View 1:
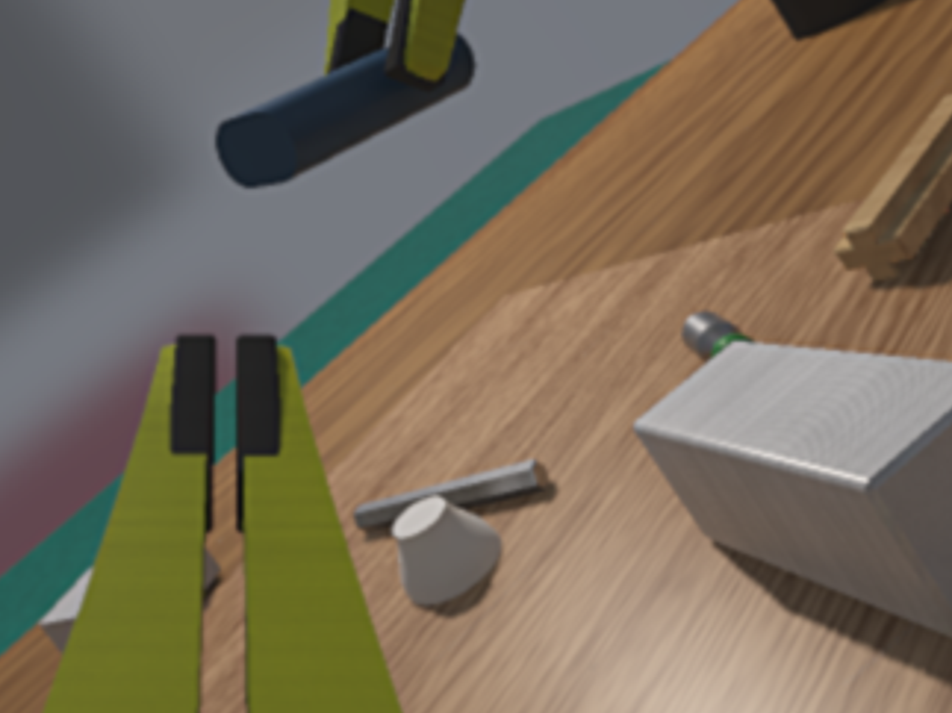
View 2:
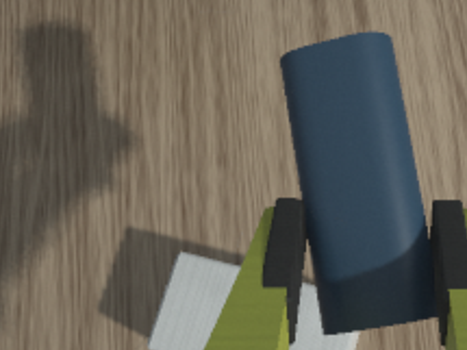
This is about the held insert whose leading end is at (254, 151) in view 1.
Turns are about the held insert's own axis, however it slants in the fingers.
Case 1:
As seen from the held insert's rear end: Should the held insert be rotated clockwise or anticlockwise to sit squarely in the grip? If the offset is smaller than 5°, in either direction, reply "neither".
clockwise
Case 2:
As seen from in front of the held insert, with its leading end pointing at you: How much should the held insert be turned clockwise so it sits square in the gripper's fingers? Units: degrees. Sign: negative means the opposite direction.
-14
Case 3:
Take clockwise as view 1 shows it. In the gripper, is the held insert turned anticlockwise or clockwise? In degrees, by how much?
clockwise, 14°
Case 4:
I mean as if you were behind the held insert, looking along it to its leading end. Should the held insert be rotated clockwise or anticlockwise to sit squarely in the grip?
clockwise
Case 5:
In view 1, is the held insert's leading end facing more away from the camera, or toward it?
toward
